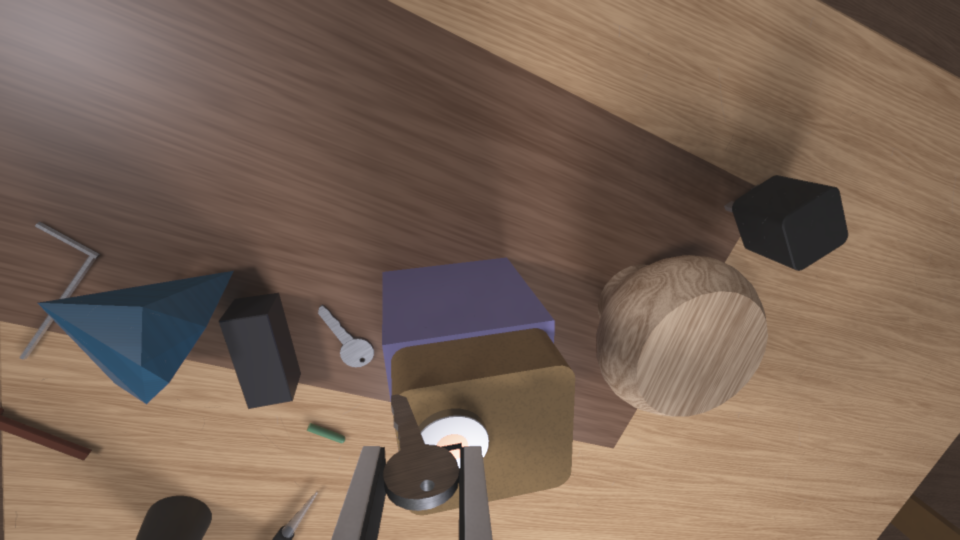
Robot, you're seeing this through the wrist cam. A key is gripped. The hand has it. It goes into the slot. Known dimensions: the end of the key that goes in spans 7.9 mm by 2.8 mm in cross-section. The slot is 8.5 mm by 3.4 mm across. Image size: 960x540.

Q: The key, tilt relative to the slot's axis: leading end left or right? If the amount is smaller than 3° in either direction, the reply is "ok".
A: left
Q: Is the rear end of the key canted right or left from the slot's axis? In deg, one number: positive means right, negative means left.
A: +10.2
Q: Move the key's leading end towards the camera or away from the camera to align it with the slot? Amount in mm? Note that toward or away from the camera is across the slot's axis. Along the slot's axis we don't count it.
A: 32.0 mm away
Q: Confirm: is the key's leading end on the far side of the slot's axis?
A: no
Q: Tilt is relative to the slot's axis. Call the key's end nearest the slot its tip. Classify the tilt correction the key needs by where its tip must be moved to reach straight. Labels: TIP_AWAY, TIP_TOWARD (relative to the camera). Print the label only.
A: TIP_TOWARD
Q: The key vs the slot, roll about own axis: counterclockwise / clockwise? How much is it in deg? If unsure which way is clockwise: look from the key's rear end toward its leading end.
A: 4.9° clockwise
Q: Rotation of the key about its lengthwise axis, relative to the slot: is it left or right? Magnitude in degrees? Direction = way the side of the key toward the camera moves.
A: 4.9° right
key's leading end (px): (394,398)
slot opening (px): (452,447)
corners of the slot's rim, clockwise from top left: (441,446), (461,442), (462,448), (442,452)
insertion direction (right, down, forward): [-0.20, -0.36, 0.91]
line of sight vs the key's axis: 34.3°
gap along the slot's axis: 3.4 mm
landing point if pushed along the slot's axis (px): (394,392)
